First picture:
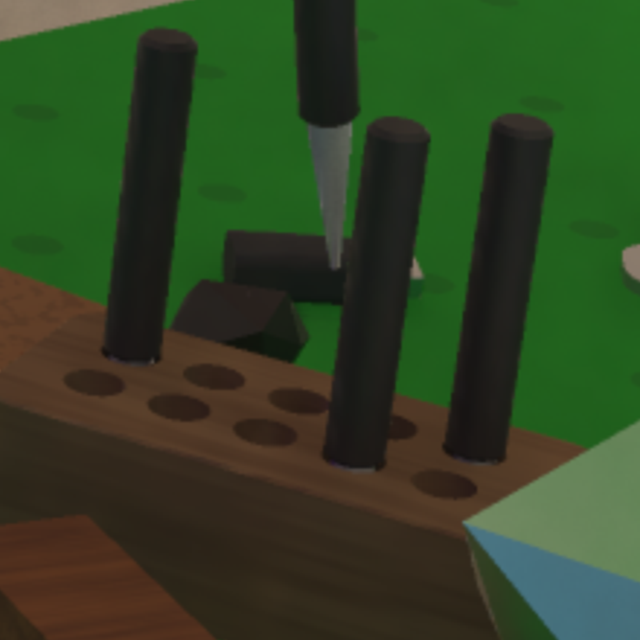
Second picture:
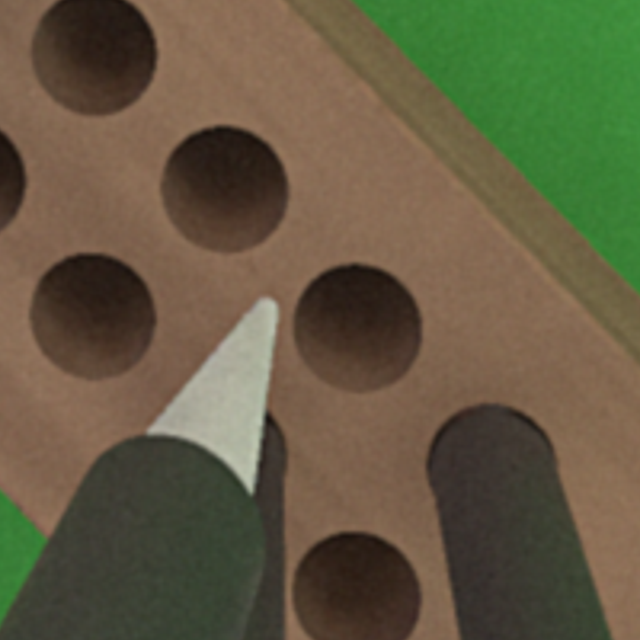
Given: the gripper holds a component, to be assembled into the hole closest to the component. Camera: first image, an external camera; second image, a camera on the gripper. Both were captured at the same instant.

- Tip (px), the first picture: (335,266)
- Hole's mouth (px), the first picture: (299,401)
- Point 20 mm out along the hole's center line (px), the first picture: (314,286)
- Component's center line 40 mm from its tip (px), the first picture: (325,34)
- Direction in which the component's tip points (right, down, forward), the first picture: [0.08, 0.94, 0.32]
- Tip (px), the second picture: (266,309)
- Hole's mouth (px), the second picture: (224,189)
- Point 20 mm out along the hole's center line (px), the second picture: (215,294)
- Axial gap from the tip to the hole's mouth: 23.1 mm
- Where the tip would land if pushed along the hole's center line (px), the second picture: (268,185)
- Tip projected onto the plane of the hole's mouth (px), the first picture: (317,399)
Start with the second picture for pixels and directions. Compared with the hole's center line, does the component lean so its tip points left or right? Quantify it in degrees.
Right, 10°
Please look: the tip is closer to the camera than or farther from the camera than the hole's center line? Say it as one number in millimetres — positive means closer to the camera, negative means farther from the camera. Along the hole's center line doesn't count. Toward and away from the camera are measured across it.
0.6
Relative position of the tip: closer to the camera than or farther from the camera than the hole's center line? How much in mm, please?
Closer, 0.6 mm
